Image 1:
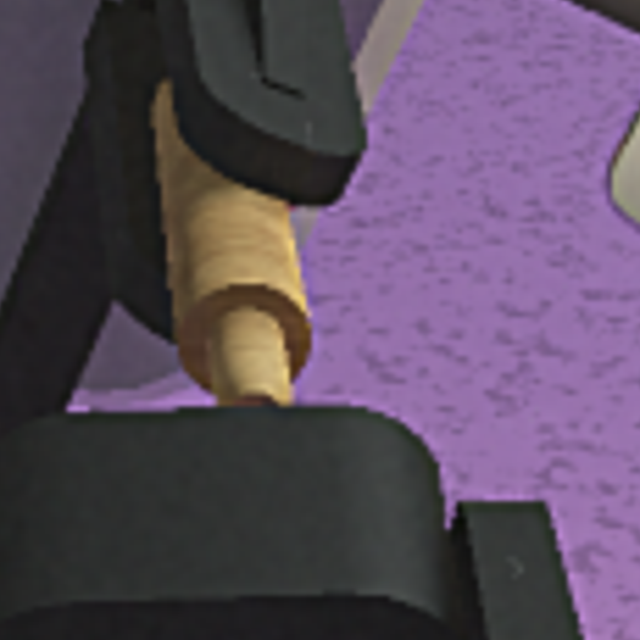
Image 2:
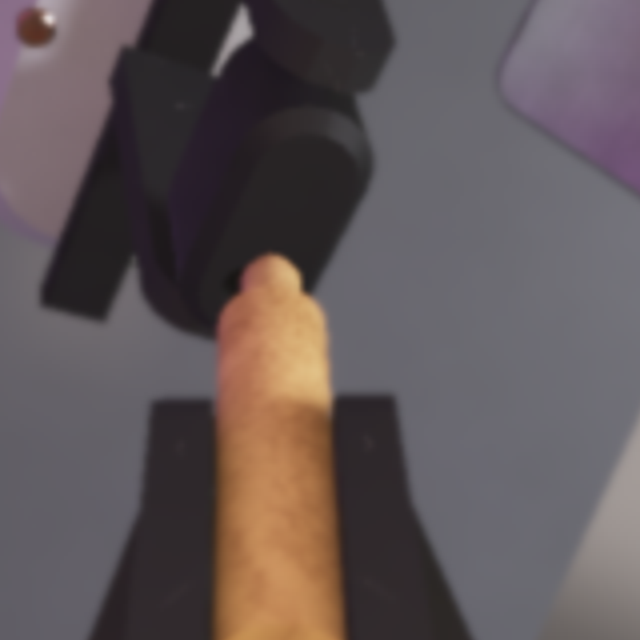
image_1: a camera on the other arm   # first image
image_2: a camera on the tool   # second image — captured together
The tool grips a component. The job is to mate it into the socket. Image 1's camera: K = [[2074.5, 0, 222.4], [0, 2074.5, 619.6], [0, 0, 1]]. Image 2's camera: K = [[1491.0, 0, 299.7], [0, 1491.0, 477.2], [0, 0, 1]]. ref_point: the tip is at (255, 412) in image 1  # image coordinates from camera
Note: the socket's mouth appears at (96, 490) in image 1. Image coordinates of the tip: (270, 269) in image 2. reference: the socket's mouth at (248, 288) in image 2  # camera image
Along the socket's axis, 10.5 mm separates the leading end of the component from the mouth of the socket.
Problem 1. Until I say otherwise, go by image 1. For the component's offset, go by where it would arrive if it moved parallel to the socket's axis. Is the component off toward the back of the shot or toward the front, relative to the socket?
Toward the back

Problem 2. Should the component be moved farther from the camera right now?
No

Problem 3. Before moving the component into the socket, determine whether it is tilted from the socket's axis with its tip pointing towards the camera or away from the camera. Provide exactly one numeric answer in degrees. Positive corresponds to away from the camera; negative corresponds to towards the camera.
-6

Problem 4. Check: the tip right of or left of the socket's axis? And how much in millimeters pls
9.2 mm right

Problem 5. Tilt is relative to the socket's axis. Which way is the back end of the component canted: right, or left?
It's canted left.

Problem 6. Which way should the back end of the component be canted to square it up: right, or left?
It should be canted right.
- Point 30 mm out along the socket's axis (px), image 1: (104, 198)
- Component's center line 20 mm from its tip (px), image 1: (231, 255)
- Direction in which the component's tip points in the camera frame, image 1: [0.07, 0.61, -0.79]
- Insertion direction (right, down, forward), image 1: [0.03, 0.69, -0.73]
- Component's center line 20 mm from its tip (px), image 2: (273, 425)
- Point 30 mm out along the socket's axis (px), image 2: (289, 511)
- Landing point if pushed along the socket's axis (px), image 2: (255, 200)
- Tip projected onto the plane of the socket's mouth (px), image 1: (262, 527)

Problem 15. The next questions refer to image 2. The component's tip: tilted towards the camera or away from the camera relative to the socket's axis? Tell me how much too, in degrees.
1° away
